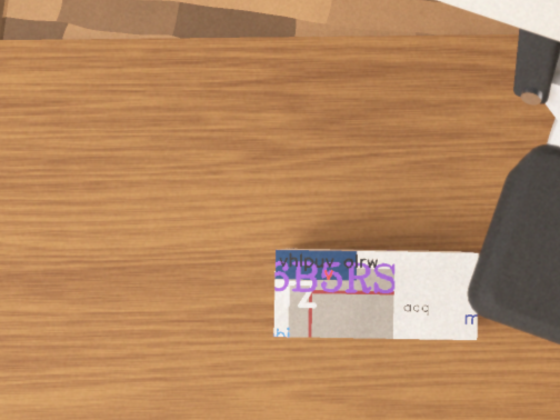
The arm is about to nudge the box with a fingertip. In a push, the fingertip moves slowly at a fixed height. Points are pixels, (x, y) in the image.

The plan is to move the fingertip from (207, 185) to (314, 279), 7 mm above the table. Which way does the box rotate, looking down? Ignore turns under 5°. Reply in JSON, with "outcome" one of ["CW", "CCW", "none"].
{"outcome": "CCW"}
